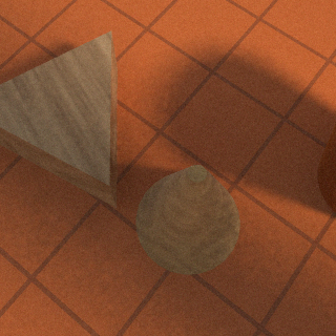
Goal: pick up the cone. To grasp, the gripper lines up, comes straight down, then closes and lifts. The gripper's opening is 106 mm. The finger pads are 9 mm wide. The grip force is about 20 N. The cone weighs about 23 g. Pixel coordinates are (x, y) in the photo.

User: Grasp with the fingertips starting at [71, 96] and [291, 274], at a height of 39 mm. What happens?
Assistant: It's held firmly, and lifts cleanly.
